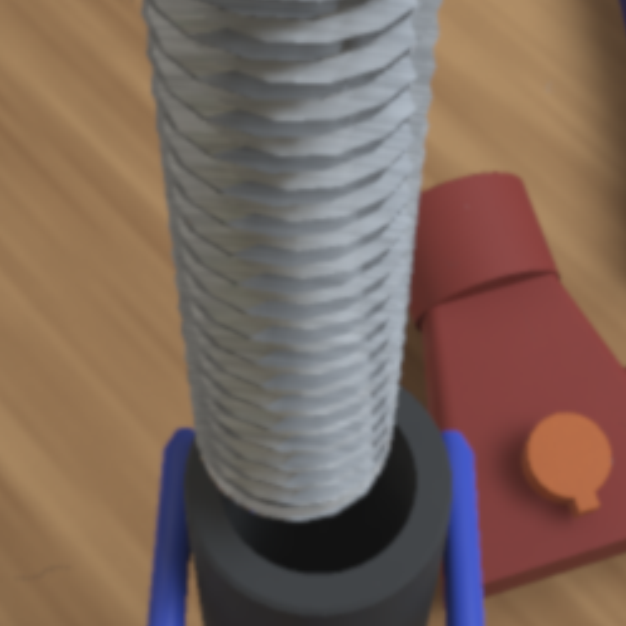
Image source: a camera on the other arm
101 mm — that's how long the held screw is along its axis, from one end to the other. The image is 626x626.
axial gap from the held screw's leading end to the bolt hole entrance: 4.3 mm
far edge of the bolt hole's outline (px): (318, 387)
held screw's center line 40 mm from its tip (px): (292, 108)
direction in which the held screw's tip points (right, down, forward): [-0.02, 0.67, 0.75]
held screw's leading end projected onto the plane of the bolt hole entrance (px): (294, 454)
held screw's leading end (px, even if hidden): (294, 430)
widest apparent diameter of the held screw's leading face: 179 px
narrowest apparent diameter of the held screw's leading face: 164 px
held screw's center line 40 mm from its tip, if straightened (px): (292, 108)
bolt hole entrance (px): (318, 476)
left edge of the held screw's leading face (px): (204, 429)

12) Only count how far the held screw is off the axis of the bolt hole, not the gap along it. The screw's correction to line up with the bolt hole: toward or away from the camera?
Toward

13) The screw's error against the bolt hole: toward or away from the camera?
Away
